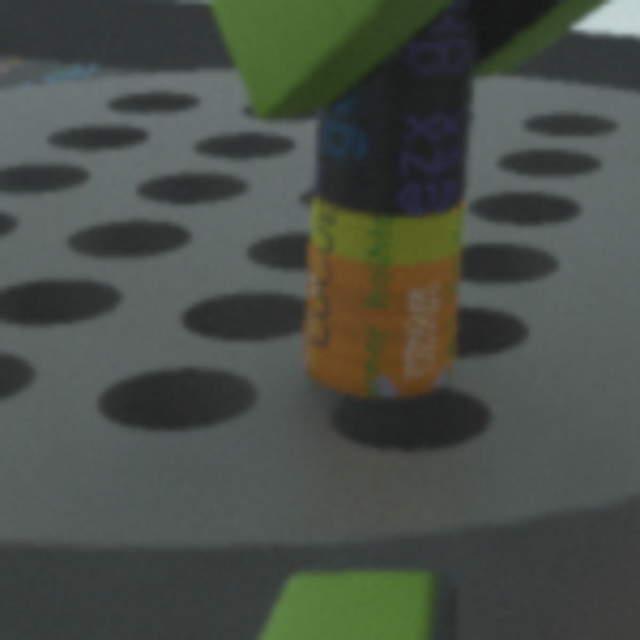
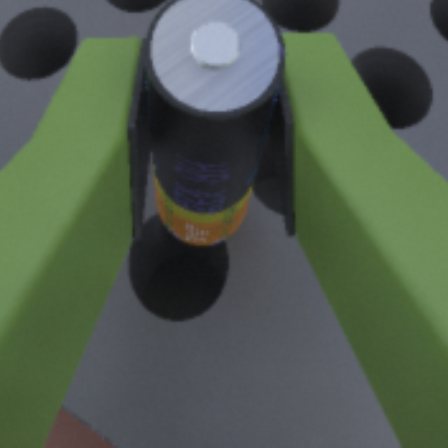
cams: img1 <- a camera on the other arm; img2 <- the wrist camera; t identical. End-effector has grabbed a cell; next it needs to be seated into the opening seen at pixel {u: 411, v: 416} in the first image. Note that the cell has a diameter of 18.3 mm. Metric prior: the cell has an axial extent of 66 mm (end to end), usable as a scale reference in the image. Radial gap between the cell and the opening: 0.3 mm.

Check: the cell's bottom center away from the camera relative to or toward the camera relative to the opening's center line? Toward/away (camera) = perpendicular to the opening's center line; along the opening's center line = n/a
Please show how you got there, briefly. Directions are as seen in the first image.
The first image: bottom at [378, 369], opening at [411, 416]
The second image: bottom at [202, 194], opening at [178, 261]
Let g be the gap along the axis, d the offset away from the first image's camera, and s the offset to the right in the first image
s ≈ -4.0 mm
In the first image it looks 5.7 mm out along the axis: 0.92 g + 0.4 d = 5.7
In the second image it looks 6.8 mm across the axis (right is positive): 0.79 d + 0.62 s = 6.8
Solving: g = 1.1 mm, d = 11.7 mm
Answer: Away

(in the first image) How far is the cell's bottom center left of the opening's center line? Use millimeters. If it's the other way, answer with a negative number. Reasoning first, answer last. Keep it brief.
Bottom at [378, 369], opening at [411, 416]
Gap along the axis ≈ 1.1 mm
Pushed straight in, it lands at [378, 378]
Its miss has a component of 33.1 px left
Scale that way ≈ 8.35 px/mm
Offset = 33.1 / 8.35 = 4.0 mm
Answer: 4.0

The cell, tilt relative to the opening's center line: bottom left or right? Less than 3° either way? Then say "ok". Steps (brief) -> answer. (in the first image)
Bottom at [378, 369]
30 mm back along its center line: [393, 134]
If it were straight, that would be at [377, 133]
The difference has a component of 16.2 px right
At about 8.41 px/mm, that's 16.2 / 8.41 = 1.9 mm
Its top leans asin(1.9 / 30) = 4° that way, so its bottom points left
Answer: Left
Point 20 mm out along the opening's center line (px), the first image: [411, 253]
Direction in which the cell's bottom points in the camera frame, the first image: [-0.08, 0.97, 0.22]
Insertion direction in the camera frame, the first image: [-0.01, 0.98, 0.22]
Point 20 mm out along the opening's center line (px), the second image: [173, 229]
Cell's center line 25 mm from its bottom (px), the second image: [205, 151]
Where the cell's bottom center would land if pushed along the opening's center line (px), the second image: [202, 195]

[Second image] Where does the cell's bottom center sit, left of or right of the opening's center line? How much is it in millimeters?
5.9 mm right

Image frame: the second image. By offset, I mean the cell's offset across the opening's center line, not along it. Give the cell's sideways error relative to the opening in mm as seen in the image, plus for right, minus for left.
+5.9 mm
